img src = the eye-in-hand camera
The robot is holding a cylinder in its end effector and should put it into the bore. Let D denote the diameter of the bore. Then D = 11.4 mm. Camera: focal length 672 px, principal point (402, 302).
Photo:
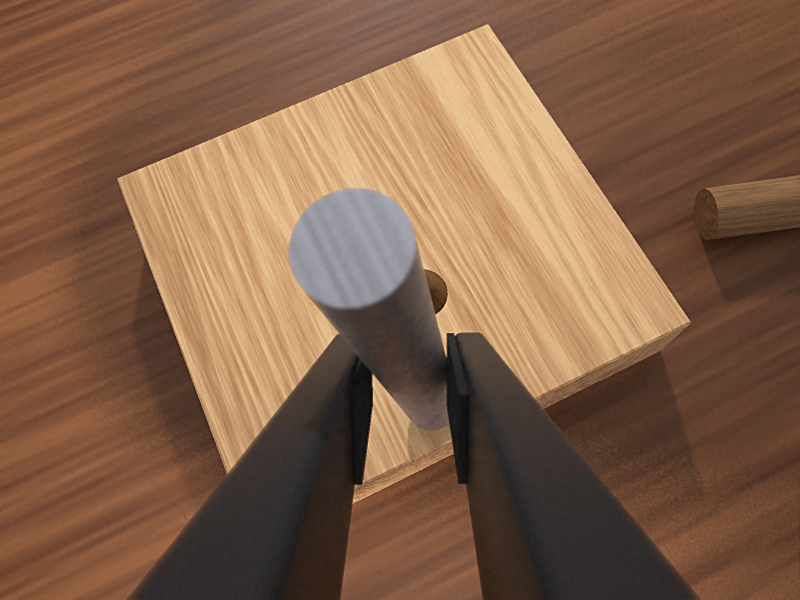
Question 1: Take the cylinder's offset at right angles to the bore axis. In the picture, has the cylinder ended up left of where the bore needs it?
No
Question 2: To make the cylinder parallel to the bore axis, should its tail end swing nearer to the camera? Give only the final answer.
no
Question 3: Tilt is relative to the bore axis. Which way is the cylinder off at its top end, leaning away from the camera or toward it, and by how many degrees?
Toward the camera, 3°
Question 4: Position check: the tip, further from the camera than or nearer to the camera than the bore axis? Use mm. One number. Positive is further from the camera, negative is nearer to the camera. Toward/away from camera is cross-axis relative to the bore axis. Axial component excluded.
-25
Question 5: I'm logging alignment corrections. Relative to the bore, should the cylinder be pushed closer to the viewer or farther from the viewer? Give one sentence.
It should be pushed farther from the viewer.
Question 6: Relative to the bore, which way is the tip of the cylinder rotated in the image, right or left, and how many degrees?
Right, 4 degrees
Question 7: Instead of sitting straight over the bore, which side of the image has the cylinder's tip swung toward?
Right
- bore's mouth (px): (420, 293)
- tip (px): (431, 404)
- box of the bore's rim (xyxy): [394, 268, 447, 318]
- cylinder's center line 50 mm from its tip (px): (400, 343)
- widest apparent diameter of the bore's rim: 54 px
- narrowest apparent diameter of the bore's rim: 49 px
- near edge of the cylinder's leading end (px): (432, 430)
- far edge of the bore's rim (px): (420, 268)
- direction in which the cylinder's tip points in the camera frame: [0.12, 0.30, 0.95]
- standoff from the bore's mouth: 3 mm
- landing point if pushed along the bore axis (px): (431, 407)
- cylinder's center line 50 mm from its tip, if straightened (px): (430, 319)
